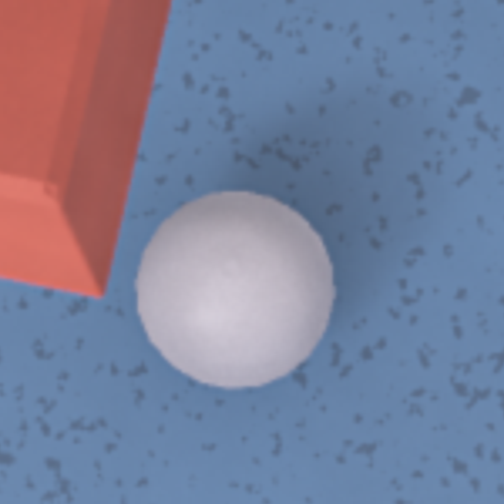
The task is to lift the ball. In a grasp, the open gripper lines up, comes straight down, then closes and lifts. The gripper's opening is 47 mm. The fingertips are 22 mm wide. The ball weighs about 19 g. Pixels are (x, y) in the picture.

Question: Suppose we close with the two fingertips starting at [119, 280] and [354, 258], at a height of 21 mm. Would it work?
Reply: Yes
